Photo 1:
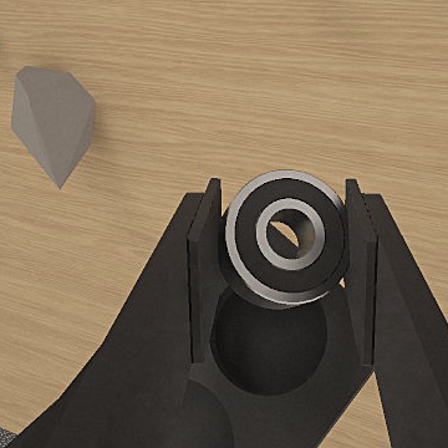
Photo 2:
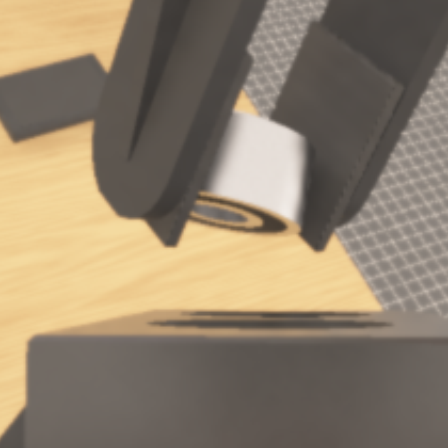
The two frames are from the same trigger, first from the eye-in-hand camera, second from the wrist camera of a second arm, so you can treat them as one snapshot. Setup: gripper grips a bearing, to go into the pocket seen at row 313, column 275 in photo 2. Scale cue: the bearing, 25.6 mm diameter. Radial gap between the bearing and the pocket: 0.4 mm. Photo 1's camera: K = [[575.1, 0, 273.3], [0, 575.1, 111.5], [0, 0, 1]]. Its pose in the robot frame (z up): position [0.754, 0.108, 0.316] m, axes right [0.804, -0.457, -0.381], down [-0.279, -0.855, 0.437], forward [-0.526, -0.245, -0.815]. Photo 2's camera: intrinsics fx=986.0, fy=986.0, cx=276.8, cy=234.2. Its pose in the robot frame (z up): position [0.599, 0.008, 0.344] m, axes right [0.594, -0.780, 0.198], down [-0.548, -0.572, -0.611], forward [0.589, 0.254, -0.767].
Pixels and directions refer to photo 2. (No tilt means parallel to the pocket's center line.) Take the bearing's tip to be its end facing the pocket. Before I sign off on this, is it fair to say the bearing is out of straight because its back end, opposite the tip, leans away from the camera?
Yes
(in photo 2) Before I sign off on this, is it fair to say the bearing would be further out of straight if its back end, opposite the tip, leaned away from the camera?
Yes
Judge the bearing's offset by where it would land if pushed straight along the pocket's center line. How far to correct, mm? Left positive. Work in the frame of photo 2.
-8.4 mm
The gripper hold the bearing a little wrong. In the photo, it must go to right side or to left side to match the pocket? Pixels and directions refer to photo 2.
Right side
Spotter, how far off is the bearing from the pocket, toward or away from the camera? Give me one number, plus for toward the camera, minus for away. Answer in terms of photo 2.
-13.6 mm
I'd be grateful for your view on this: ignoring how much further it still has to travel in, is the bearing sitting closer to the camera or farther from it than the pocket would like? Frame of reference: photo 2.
farther
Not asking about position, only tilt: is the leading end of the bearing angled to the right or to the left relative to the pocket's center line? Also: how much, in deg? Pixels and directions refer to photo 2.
Left, 11.5 degrees
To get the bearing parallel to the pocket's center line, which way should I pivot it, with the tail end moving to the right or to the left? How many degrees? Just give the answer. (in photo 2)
Left, 11.5 degrees
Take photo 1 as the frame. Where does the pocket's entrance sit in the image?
(268, 330)
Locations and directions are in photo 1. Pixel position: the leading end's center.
(275, 244)
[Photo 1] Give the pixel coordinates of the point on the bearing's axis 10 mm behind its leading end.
(287, 236)
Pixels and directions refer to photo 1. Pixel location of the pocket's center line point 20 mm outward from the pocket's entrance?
(265, 323)
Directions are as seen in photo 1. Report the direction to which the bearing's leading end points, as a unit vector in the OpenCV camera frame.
[-0.22, 0.38, 0.90]
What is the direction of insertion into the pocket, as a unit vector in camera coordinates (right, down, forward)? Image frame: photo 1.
[0.02, 0.40, 0.91]
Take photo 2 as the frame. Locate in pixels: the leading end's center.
(217, 213)
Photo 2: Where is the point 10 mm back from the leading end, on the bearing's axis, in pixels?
(231, 151)
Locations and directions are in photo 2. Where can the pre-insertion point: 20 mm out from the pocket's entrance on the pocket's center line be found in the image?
(276, 168)
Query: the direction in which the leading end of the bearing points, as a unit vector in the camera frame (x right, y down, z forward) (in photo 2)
[-0.20, 0.96, -0.19]
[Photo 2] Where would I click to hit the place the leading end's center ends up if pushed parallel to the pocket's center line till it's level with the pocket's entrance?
(216, 310)
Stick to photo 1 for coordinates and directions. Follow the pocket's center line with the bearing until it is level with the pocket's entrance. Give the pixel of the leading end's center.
(276, 257)
